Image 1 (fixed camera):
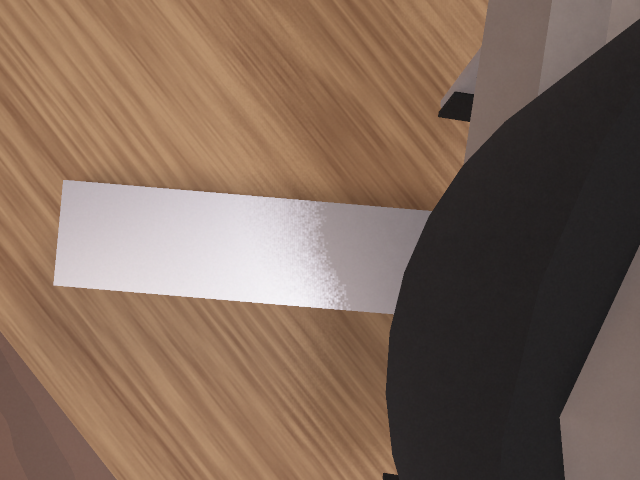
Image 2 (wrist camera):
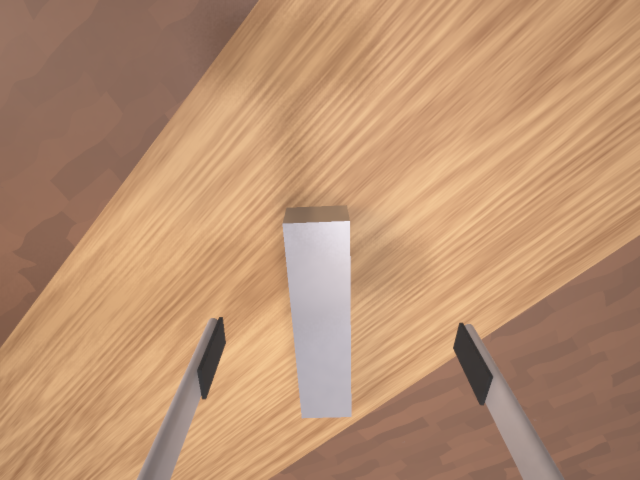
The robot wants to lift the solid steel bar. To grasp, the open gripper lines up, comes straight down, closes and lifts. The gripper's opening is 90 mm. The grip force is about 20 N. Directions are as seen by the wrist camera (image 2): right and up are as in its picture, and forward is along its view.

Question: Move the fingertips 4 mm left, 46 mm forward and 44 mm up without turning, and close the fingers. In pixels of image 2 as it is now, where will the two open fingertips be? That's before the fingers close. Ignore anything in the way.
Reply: [241, 222] and [414, 227]

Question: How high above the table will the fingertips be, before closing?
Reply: 7 mm

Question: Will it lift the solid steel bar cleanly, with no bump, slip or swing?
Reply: No.

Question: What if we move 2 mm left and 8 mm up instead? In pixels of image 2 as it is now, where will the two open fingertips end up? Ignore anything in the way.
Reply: [219, 309] and [450, 314]

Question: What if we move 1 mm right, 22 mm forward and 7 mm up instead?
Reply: [240, 300] and [438, 305]

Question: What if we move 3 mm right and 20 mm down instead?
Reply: [232, 382] and [463, 387]
